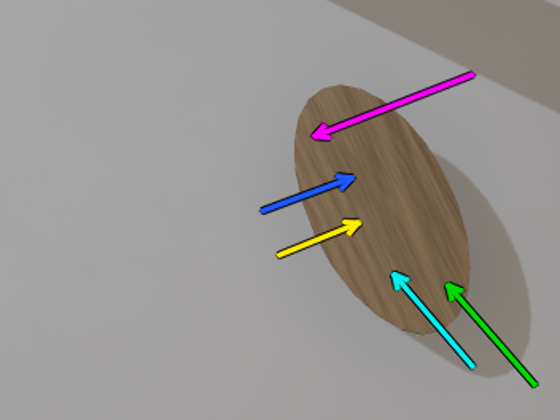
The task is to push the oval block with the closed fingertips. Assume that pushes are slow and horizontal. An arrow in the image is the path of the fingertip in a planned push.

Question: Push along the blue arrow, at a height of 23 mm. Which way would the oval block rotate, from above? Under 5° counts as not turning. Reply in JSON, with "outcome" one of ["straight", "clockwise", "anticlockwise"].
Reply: {"outcome": "clockwise"}
